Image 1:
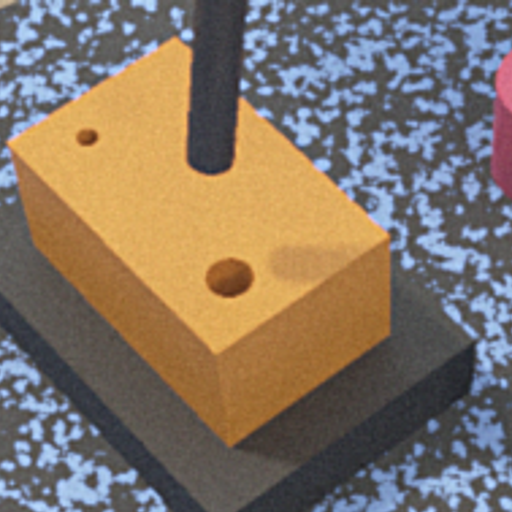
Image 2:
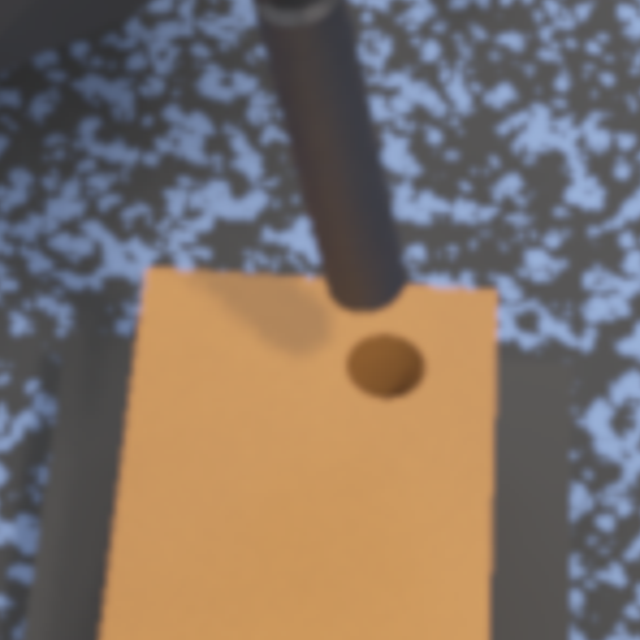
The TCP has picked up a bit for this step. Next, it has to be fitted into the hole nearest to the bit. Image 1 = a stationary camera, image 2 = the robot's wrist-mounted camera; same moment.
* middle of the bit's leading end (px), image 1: [209, 162]
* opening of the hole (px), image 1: [229, 277]
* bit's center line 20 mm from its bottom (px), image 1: [218, 32]
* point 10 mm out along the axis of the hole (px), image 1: [223, 229]
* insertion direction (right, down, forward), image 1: [0.02, 0.45, 0.90]
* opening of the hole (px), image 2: [385, 366]
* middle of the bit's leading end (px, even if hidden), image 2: [367, 285]
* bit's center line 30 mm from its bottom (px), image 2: [304, 21]
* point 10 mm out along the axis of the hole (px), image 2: [393, 294]
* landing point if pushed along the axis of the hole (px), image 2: [357, 410]
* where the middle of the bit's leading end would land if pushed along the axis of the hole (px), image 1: [220, 248]

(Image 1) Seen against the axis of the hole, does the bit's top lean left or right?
right

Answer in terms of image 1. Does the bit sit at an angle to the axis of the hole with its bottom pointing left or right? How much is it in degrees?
left, 9 degrees

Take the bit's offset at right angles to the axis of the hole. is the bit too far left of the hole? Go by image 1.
yes

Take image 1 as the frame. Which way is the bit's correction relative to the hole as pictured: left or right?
Right

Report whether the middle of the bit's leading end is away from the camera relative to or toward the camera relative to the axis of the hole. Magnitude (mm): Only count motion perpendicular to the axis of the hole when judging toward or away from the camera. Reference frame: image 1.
away, 5.1 mm

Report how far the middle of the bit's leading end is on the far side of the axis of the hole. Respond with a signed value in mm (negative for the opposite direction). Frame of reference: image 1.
5.1

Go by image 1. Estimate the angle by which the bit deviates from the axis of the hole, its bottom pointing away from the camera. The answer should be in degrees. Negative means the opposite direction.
-7

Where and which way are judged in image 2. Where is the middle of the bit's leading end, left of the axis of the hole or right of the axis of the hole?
left

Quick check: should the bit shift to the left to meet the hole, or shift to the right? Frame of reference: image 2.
It should shift to the right.
